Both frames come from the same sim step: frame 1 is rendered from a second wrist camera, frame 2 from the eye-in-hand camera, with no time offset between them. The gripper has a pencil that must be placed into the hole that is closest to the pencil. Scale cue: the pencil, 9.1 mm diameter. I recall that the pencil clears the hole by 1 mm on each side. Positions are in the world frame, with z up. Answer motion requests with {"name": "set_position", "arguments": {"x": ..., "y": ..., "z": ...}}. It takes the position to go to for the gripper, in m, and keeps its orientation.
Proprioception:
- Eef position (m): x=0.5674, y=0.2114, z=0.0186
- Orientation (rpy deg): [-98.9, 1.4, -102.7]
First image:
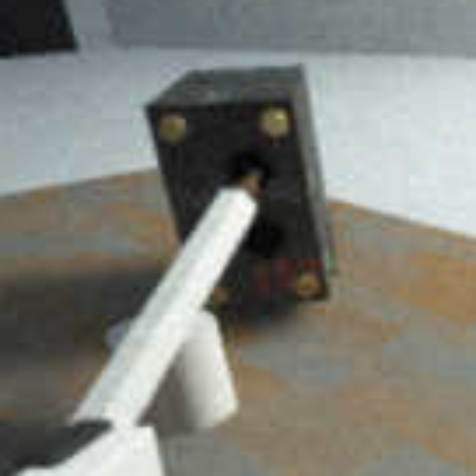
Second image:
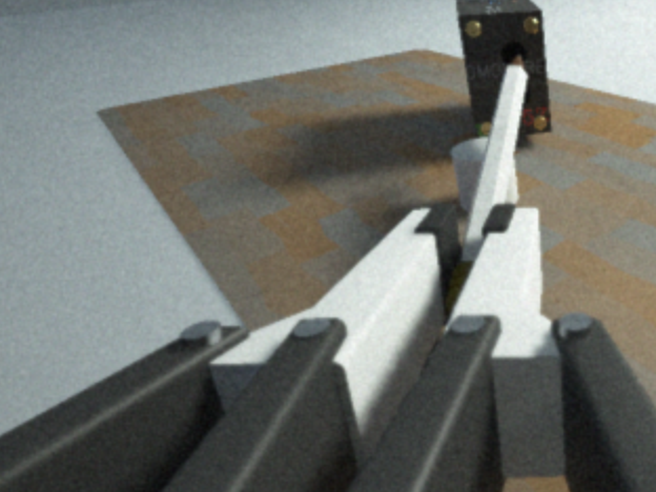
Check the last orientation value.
[-98.9, 1.4, -102.7]

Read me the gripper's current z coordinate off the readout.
0.0186 m

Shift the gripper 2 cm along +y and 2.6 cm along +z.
{"name": "set_position", "arguments": {"x": 0.5674, "y": 0.2314, "z": 0.0446}}
